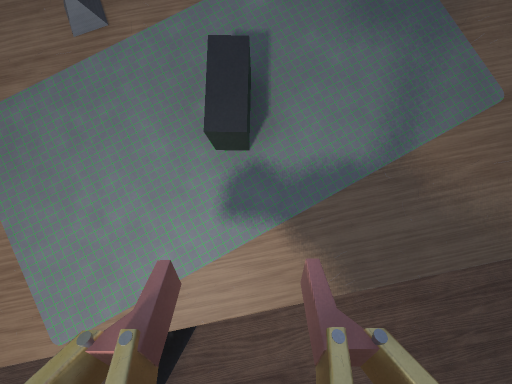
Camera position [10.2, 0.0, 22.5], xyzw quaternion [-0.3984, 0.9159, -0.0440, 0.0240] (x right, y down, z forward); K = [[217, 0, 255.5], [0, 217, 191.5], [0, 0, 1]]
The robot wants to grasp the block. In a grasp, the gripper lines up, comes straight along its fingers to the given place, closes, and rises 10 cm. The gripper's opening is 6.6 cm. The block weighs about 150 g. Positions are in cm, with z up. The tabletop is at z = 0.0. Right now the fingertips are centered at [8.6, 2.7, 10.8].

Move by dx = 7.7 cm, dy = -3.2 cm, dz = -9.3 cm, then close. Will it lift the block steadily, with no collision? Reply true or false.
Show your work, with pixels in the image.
Open fingertips: [185, 166] and [252, 165]
Their height above the table: 1.6 cm
Way in: clear.
Between the pads: nothing. They close 1.6 cm to the side of it.
Answer: false

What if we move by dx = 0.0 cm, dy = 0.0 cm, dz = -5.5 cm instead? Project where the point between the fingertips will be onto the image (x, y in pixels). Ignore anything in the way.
[245, 253]

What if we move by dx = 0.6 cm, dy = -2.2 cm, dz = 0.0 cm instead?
[262, 234]
